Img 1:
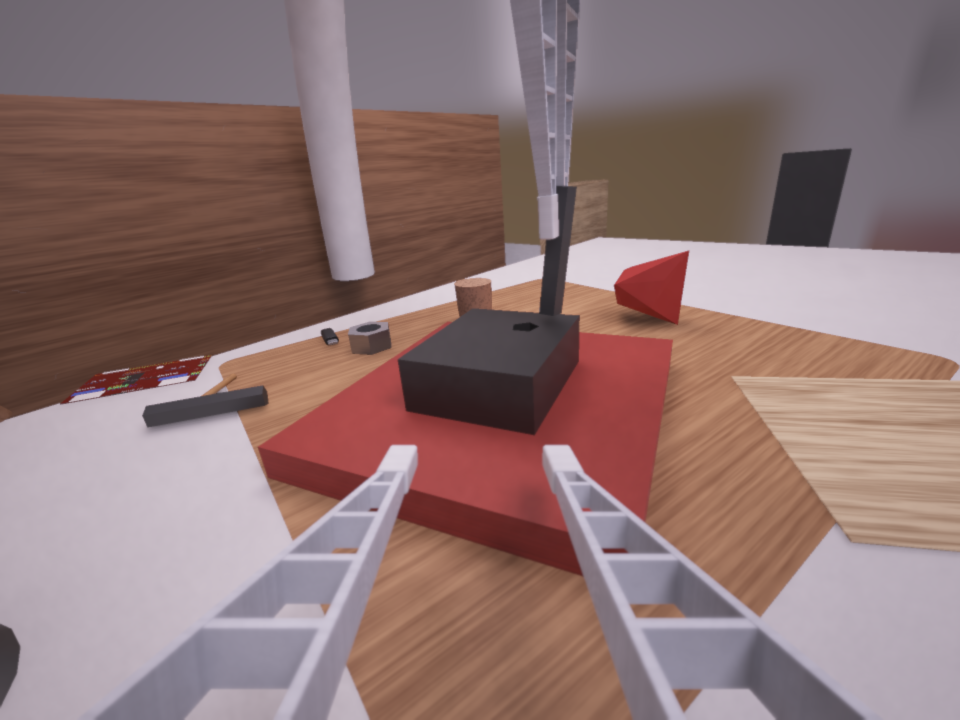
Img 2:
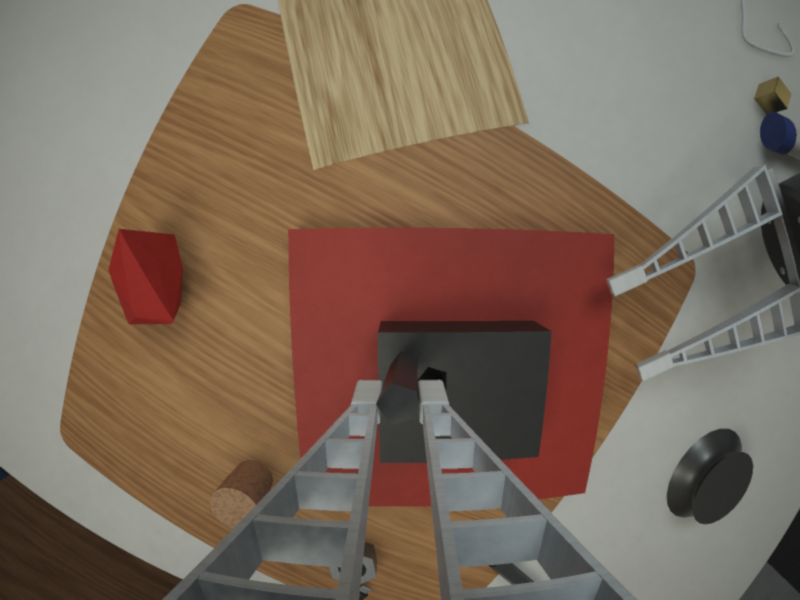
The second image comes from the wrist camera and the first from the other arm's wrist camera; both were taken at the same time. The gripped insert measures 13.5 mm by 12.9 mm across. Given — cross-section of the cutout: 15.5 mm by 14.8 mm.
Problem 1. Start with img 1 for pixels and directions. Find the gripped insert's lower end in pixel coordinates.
(549, 312)
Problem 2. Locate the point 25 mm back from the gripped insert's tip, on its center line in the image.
(553, 268)
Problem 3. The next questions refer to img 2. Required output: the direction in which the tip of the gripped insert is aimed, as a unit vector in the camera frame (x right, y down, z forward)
[0.04, -0.03, 1.00]
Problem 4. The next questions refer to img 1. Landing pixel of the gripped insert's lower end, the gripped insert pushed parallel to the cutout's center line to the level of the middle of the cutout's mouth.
(549, 320)
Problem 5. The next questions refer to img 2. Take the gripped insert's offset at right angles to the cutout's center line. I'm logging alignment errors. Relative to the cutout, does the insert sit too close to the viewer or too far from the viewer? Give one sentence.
It sits too close to the viewer.
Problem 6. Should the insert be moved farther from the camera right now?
Yes
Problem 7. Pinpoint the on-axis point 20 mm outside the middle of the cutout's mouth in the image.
(436, 396)
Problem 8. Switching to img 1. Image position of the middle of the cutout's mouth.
(524, 326)
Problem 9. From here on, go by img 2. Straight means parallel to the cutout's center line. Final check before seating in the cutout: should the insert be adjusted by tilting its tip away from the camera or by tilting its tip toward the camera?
It should be adjusted by tilting its tip 6° toward the camera.
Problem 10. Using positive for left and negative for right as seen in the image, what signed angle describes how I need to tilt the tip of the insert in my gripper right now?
2°
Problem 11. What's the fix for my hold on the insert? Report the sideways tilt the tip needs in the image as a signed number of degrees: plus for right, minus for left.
-2°
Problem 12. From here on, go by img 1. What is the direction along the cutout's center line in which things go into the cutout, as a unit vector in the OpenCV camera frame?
[0.07, 0.91, 0.40]
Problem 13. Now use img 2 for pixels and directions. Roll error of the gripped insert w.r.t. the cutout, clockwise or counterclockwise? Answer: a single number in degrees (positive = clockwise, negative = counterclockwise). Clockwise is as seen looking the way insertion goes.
0
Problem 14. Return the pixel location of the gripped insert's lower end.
(405, 365)
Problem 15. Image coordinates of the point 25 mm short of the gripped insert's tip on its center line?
(403, 376)
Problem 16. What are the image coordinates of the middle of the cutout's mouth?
(432, 381)
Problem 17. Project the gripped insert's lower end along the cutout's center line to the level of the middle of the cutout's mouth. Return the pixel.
(405, 362)
